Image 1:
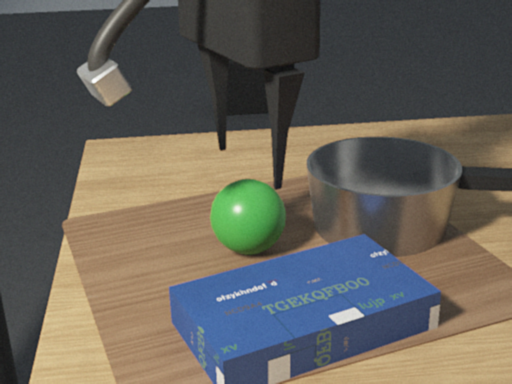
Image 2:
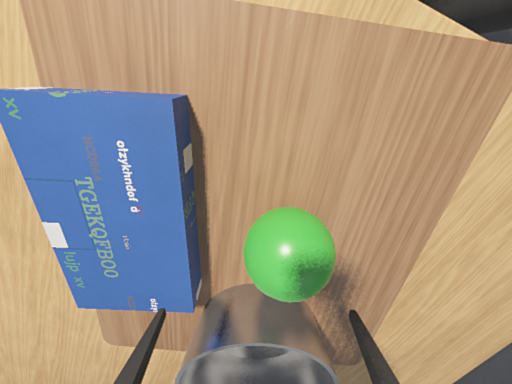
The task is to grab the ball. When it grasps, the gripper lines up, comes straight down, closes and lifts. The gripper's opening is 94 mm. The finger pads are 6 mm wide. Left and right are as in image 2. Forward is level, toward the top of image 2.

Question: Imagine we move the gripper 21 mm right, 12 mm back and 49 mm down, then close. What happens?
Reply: It's held firmly, and lifts cleanly.
